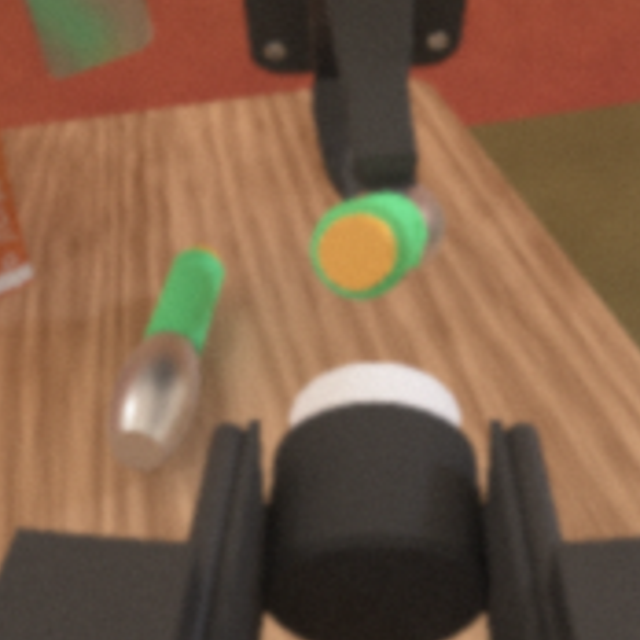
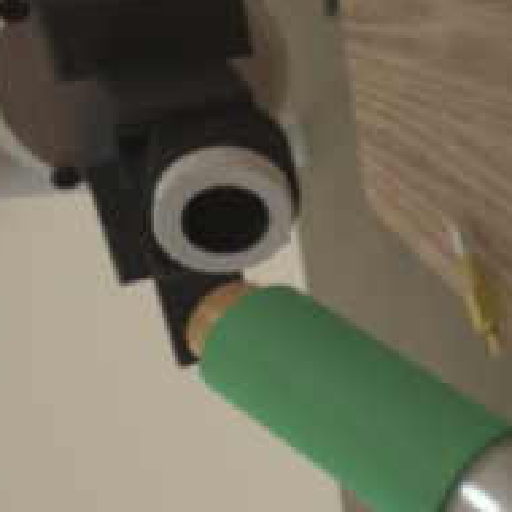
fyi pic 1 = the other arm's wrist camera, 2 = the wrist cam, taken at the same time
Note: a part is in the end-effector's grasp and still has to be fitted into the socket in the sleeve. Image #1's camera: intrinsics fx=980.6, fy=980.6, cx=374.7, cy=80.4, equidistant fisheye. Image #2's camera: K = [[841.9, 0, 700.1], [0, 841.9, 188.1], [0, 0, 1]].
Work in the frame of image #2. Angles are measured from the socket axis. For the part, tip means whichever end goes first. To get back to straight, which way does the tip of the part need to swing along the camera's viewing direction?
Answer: Away from the camera

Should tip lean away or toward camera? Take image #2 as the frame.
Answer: away

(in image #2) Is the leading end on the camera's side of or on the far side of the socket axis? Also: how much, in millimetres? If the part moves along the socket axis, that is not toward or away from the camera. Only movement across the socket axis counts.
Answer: Camera's side, 3 mm

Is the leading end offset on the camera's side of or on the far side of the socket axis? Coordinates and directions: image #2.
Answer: Camera's side

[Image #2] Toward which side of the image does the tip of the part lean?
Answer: Left

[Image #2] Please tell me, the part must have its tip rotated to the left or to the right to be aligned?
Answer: To the right.
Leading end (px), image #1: (354, 253)
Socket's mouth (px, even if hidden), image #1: (375, 421)
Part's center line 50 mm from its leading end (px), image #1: (392, 229)
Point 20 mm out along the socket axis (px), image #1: (375, 304)
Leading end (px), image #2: (227, 318)
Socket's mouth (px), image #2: (226, 220)
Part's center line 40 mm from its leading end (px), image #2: (483, 491)
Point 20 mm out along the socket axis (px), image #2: (230, 291)
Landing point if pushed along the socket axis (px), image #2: (221, 204)
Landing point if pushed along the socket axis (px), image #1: (350, 420)

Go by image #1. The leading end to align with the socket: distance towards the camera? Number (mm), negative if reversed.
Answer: 0
